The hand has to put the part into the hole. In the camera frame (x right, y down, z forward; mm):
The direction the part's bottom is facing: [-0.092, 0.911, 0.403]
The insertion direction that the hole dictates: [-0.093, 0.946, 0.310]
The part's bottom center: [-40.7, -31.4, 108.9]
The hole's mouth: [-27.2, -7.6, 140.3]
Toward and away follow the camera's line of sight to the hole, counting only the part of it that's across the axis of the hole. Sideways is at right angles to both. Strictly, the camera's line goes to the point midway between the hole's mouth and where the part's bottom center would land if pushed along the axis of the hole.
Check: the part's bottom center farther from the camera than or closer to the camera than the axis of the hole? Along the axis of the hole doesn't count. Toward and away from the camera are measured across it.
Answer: Closer
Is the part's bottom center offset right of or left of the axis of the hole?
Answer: Left
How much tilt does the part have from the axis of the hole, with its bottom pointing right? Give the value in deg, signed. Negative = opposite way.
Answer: +1
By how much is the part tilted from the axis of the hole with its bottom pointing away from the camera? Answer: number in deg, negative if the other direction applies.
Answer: +6
